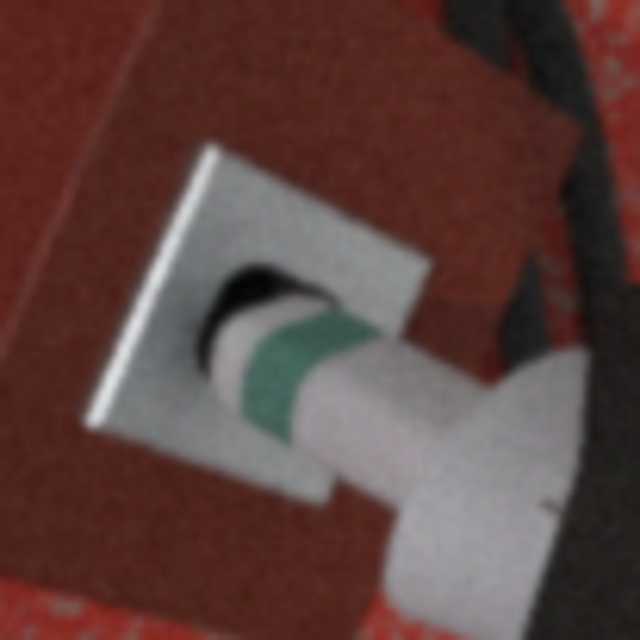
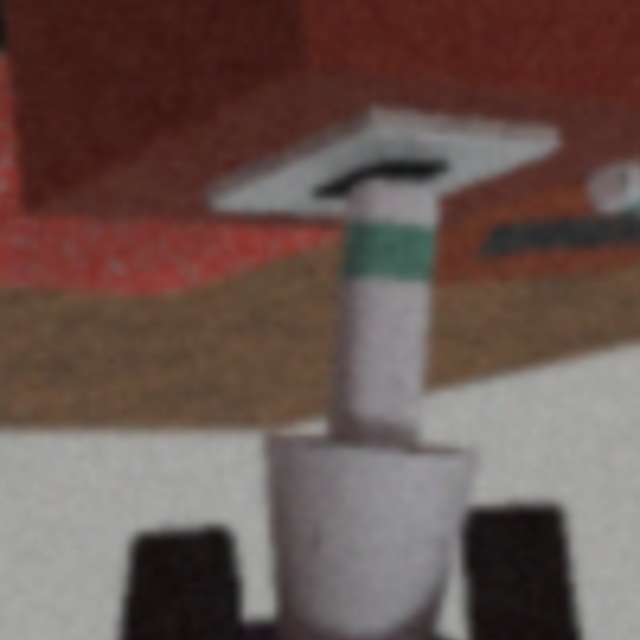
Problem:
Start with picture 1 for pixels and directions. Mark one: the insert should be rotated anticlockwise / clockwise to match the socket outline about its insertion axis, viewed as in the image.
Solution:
clockwise
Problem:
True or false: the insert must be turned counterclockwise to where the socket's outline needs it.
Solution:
False
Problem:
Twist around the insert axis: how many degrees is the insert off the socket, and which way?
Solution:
28°, counterclockwise
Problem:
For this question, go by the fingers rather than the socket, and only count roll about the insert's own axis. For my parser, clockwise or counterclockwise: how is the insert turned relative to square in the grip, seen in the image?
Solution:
clockwise
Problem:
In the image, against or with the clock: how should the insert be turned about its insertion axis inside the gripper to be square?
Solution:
against the clock
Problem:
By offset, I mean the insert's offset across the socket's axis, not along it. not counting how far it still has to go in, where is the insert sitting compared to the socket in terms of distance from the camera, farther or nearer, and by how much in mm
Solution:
nearer, 2 mm
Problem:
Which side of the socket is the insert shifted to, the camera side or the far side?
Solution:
The camera side, 2 mm.
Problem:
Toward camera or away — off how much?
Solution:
2 mm toward the camera.
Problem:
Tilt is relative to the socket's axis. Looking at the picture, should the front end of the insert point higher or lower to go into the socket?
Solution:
lower
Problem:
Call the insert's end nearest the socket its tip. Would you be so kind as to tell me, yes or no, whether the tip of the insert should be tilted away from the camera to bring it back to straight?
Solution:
Yes
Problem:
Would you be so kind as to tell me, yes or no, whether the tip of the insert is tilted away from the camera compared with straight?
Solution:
No
